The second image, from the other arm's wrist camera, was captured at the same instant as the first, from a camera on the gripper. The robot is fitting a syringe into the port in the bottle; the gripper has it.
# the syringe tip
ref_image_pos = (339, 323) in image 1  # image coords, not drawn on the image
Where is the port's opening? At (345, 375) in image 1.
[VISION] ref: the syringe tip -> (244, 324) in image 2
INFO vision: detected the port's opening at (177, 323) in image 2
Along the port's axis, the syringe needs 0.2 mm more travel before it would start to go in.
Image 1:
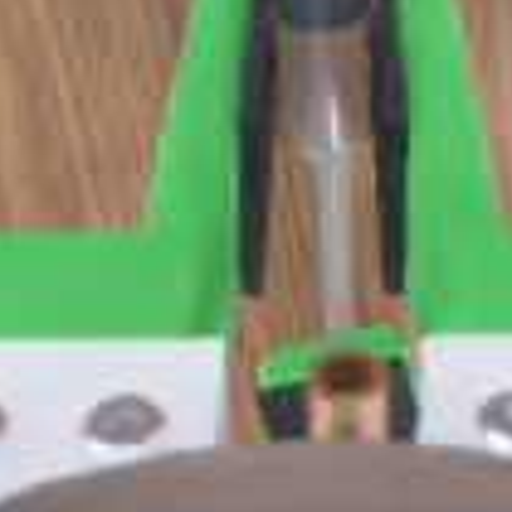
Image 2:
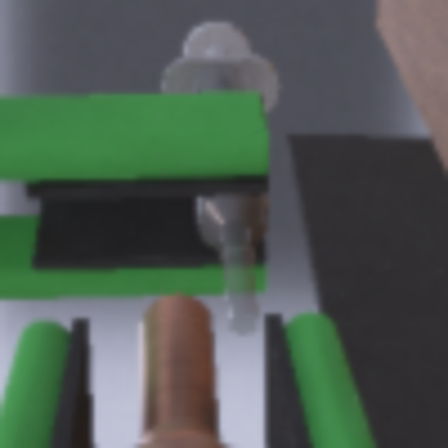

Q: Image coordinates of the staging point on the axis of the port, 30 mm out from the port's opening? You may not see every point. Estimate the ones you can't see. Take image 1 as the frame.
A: (337, 120)
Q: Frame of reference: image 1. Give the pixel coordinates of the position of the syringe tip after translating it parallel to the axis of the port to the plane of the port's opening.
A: (339, 325)
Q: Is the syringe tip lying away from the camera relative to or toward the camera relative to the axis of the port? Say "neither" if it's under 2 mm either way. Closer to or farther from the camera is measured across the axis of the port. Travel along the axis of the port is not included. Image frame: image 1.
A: away
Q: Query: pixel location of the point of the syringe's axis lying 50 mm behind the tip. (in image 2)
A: (225, 140)
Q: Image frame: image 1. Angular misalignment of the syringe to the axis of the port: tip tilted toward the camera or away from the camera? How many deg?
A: 0°
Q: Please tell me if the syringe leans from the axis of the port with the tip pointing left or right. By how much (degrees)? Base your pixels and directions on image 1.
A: right, 1°
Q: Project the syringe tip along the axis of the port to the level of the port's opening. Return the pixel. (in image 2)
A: (244, 325)
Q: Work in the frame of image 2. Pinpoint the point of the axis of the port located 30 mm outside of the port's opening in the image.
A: (174, 197)
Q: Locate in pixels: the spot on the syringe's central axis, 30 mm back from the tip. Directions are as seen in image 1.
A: (325, 79)
